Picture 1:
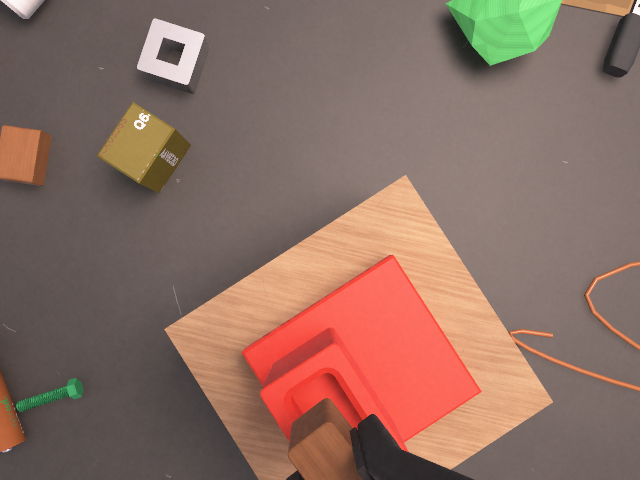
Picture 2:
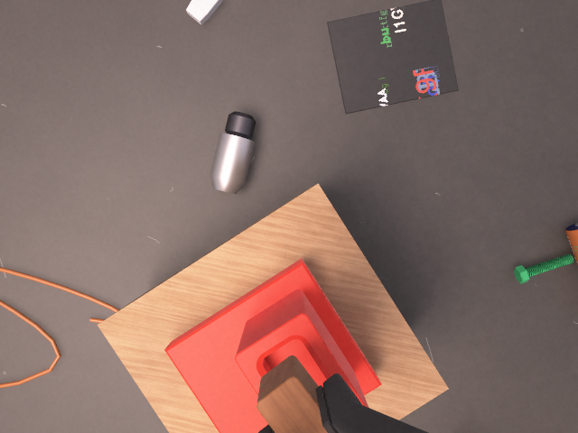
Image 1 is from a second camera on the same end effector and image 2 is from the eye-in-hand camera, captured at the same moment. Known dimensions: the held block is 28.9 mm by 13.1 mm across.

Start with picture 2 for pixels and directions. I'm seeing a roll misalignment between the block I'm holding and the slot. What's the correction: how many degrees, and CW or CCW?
5° CW

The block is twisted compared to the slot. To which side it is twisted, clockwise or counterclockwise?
Counterclockwise

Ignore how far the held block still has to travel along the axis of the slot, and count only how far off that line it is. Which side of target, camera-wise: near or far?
Near.

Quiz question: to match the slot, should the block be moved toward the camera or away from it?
Away from it

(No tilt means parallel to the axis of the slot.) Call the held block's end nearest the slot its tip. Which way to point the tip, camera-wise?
Toward the camera.

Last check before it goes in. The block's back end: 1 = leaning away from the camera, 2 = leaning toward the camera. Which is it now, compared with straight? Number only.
2
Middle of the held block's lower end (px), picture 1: [341, 453]
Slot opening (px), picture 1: [337, 429]
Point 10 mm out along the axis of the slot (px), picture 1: [338, 439]
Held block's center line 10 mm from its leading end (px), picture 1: [343, 468]
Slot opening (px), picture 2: [304, 389]
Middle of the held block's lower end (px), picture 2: [305, 404]
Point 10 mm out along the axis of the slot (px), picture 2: [305, 402]
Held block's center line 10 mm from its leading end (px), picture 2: [306, 418]
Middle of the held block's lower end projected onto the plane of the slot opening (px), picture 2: [303, 384]
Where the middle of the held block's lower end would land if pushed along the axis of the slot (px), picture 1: [338, 434]

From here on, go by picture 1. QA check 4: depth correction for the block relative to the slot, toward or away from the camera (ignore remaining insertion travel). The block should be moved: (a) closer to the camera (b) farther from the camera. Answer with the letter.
a

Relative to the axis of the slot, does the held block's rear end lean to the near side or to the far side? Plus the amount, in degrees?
2° to the far side

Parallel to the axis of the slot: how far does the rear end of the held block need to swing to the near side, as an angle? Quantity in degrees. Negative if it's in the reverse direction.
2
